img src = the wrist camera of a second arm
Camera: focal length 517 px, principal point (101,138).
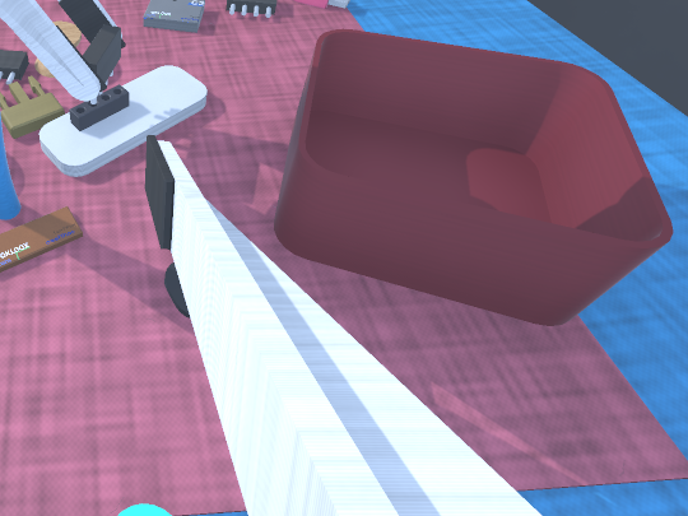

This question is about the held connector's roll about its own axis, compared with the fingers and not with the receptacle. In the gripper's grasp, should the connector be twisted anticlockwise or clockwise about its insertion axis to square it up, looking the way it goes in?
Anticlockwise
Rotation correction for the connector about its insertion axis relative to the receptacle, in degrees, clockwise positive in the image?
+34
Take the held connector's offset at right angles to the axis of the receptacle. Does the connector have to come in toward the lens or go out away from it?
out
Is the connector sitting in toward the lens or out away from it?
in
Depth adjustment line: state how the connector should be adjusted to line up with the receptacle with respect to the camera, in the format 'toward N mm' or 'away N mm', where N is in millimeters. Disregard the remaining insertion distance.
away 2.6 mm
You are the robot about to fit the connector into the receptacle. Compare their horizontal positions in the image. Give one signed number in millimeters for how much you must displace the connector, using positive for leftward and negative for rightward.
+1.8 mm
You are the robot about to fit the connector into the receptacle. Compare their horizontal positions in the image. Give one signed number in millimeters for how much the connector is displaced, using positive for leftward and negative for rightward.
-1.8 mm
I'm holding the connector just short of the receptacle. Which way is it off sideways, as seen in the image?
Right.
